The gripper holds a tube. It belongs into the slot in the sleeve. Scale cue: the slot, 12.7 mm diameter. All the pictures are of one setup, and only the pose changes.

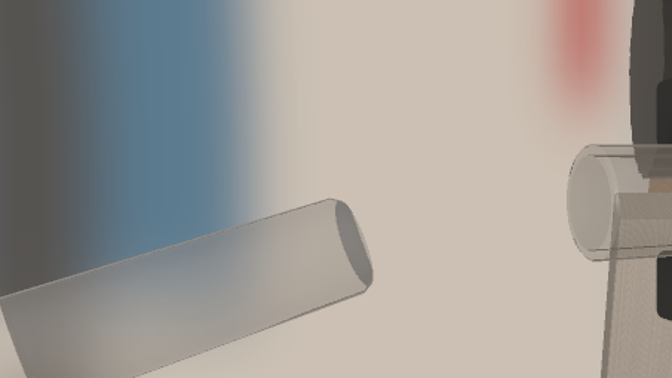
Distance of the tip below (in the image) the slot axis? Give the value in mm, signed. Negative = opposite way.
+3.7
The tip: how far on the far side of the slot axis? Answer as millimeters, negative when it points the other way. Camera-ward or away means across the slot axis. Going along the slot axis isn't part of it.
-0.9
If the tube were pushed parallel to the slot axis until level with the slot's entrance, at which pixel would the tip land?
(593, 231)

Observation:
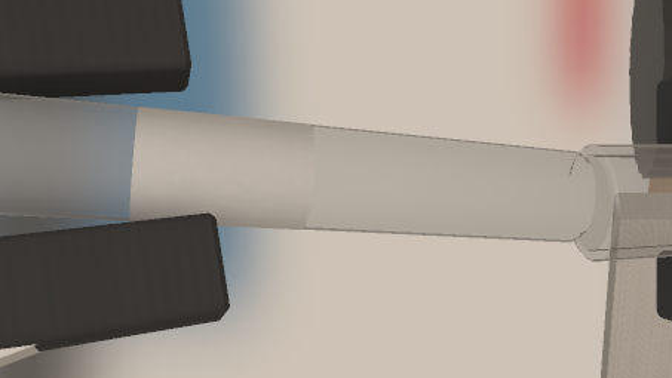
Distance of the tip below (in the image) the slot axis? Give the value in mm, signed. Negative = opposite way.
-0.8
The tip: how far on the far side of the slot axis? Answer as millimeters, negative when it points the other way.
-4.0
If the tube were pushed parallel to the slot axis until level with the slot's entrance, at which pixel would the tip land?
(602, 196)
